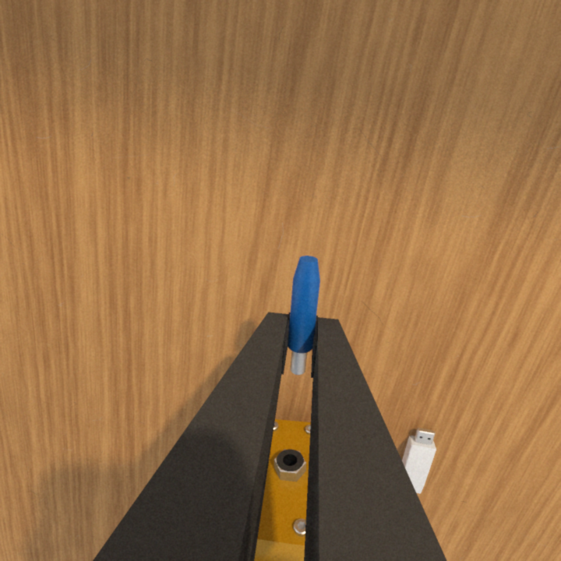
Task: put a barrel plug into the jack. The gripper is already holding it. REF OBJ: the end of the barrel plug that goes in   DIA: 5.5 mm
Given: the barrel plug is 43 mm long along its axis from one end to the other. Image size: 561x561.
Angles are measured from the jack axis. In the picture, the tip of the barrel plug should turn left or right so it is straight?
right
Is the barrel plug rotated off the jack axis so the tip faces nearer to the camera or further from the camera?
Further
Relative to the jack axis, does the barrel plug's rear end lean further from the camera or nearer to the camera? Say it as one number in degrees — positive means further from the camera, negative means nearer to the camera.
-4
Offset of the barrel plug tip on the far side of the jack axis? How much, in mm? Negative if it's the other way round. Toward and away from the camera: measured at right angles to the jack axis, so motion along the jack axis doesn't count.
-1
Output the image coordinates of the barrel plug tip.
(297, 371)
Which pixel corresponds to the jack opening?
(290, 460)
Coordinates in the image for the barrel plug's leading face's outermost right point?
(302, 371)
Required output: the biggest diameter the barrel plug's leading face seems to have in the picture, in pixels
11
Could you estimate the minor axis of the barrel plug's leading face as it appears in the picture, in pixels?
7
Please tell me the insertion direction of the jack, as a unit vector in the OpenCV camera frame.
[0.02, 0.94, 0.35]
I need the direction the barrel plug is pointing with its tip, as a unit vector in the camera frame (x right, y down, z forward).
[-0.06, 0.91, 0.41]
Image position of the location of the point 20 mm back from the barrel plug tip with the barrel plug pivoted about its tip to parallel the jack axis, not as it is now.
(297, 321)
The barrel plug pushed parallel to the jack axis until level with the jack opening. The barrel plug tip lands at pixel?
(297, 462)
